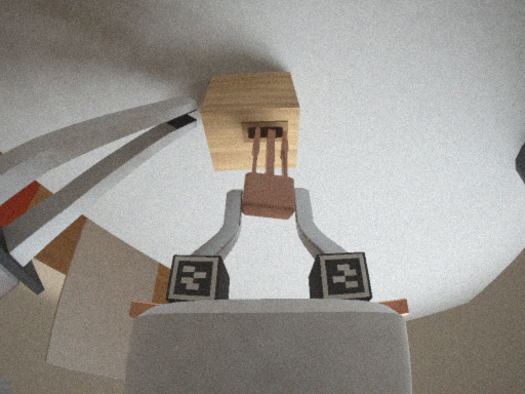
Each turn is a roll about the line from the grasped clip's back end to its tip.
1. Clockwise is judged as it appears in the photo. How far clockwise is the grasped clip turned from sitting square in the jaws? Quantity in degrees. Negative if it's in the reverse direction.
9.1

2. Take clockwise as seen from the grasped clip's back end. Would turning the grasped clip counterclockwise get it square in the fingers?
Yes
